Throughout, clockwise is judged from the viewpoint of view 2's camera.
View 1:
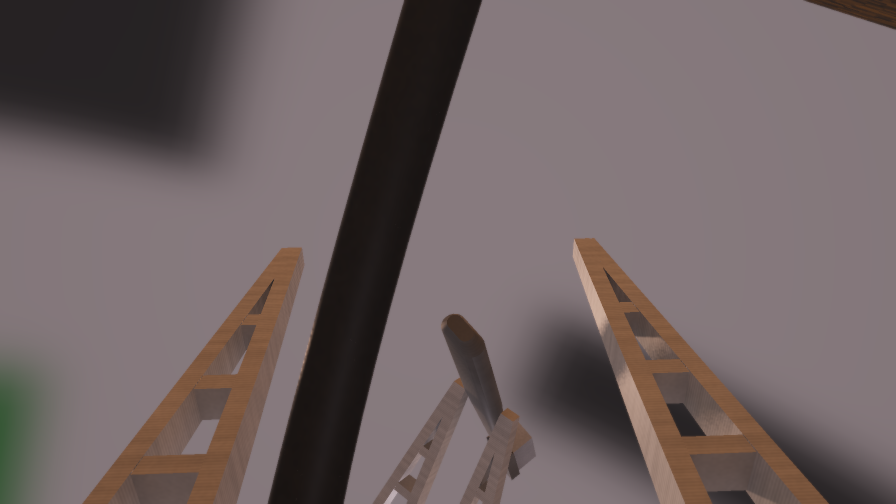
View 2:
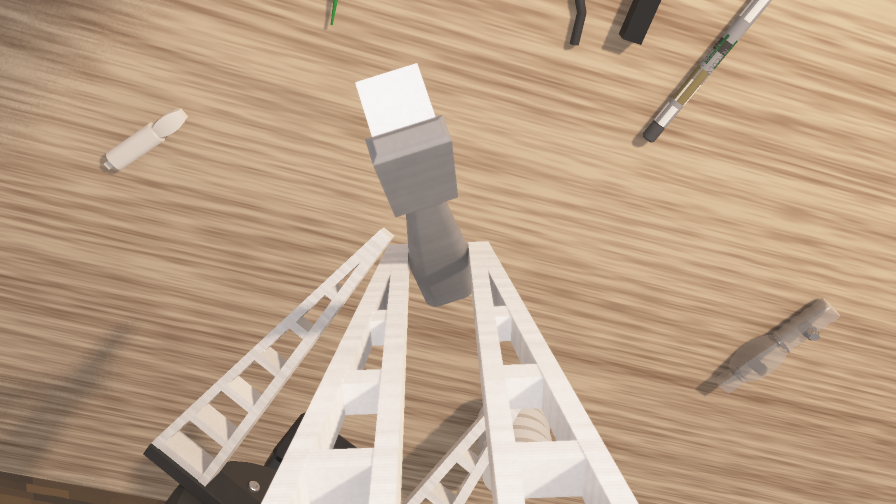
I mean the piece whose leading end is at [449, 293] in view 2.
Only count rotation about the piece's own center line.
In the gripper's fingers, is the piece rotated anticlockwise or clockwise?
anticlockwise
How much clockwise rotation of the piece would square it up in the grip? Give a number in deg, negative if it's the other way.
16
